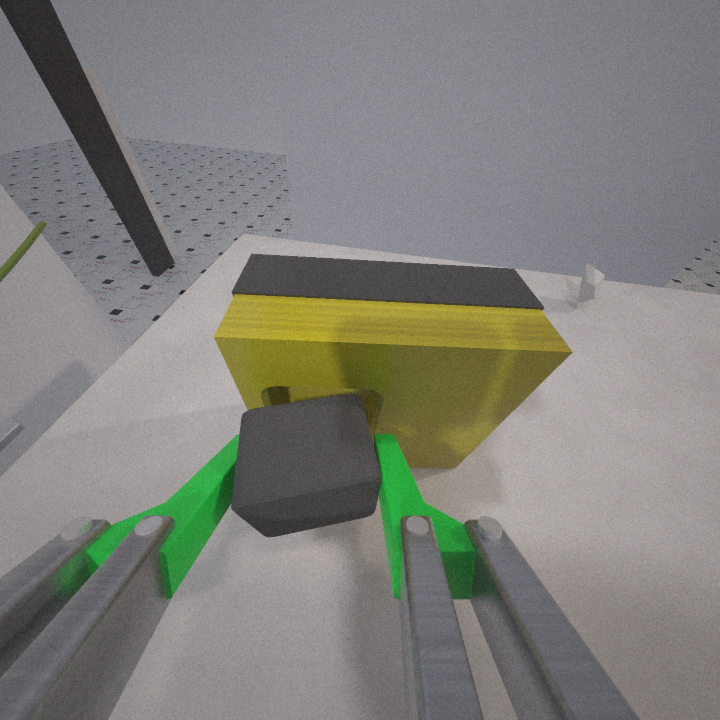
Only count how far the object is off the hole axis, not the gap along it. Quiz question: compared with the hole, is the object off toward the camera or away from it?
Toward it
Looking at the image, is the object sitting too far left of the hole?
Yes
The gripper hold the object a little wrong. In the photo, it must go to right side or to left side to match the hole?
Right side
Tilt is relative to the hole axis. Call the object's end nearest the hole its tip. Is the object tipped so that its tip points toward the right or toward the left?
Its tip points toward the left.
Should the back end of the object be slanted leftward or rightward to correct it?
It should be slanted leftward.
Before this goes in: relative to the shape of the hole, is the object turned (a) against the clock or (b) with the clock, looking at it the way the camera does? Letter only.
a
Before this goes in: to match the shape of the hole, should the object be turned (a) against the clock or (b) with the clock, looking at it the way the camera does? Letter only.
b
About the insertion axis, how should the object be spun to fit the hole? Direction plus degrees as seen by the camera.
CW 3.4°
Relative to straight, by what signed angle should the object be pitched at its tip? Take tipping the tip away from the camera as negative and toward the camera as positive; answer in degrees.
+3.5°
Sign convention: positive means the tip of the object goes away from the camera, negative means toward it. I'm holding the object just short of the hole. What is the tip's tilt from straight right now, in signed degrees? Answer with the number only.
3.5
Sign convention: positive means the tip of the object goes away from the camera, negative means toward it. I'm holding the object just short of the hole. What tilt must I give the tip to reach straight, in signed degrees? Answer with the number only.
-3.5
